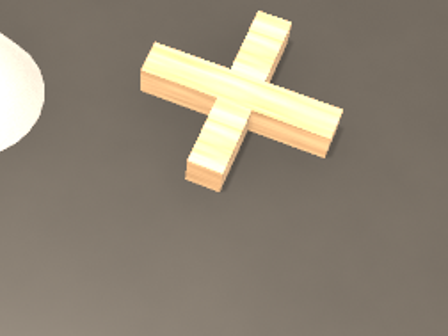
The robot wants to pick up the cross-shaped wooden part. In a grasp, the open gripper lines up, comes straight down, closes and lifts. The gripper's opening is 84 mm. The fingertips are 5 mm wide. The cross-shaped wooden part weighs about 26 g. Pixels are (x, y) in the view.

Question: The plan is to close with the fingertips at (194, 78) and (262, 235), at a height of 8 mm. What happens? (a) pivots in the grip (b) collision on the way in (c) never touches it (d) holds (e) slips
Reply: b
